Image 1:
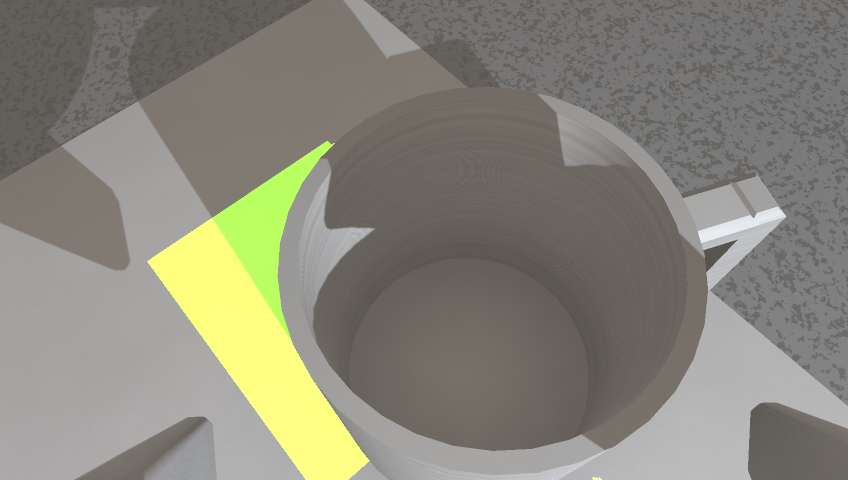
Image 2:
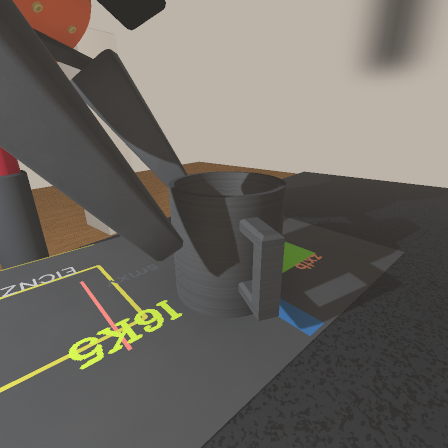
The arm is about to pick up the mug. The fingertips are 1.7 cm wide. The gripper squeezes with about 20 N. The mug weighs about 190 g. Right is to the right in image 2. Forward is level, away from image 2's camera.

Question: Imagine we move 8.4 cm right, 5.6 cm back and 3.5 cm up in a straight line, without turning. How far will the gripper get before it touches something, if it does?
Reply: About 3.0 cm
